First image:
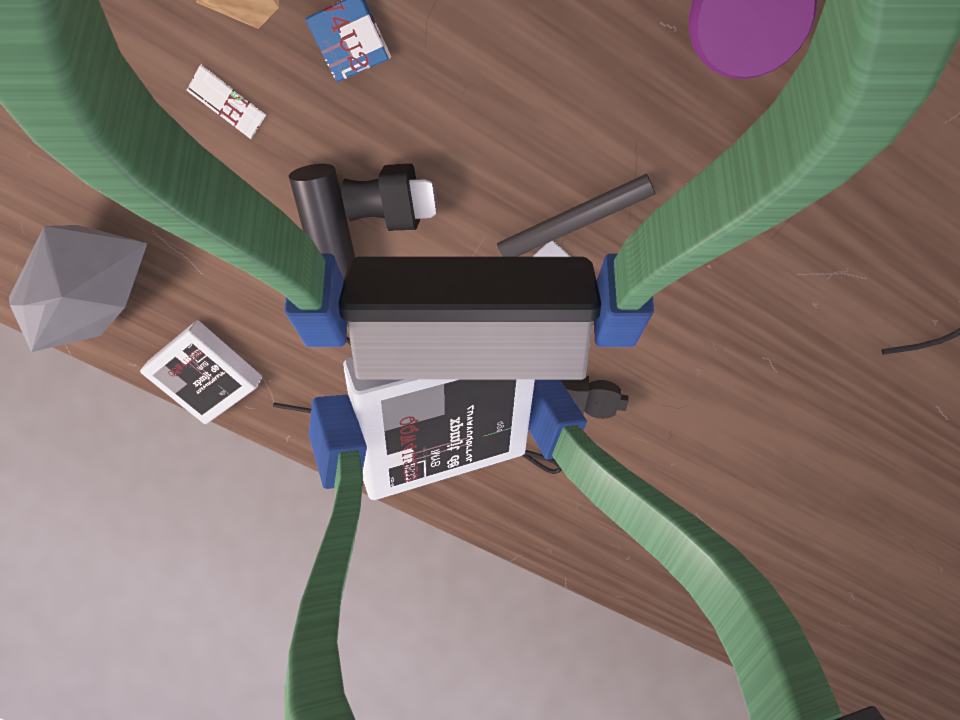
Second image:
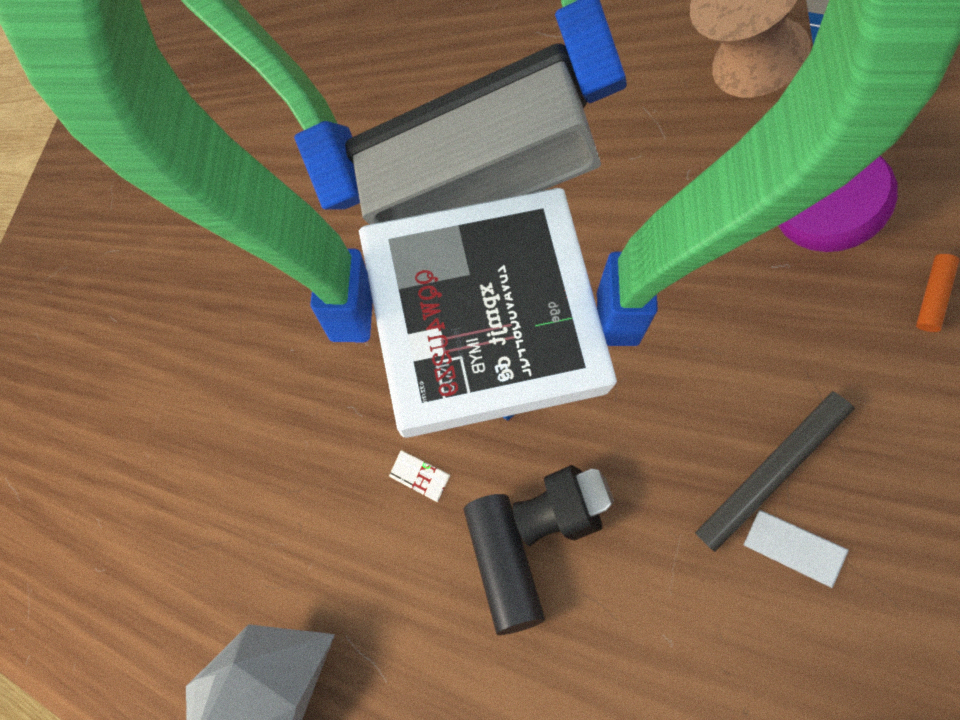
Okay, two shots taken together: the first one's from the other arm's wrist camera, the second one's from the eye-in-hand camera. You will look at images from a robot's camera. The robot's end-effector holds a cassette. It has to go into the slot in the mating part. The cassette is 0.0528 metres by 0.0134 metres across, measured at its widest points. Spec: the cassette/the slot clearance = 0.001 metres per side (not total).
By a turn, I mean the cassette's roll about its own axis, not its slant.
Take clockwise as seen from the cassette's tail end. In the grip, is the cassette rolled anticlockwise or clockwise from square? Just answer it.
clockwise

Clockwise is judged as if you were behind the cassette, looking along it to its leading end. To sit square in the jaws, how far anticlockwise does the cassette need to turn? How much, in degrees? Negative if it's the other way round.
2

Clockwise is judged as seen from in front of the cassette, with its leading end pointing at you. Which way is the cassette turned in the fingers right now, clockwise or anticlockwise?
anticlockwise
